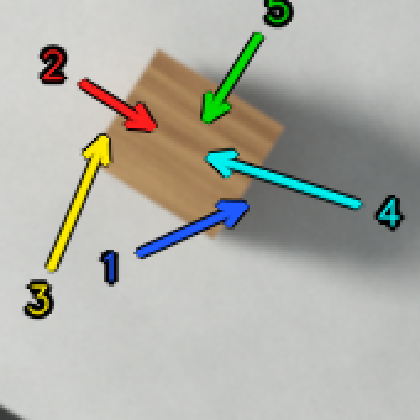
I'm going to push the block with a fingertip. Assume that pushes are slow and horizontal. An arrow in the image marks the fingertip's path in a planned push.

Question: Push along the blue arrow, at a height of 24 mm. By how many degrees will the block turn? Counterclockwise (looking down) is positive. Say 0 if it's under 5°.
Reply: 30

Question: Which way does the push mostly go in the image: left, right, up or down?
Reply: right
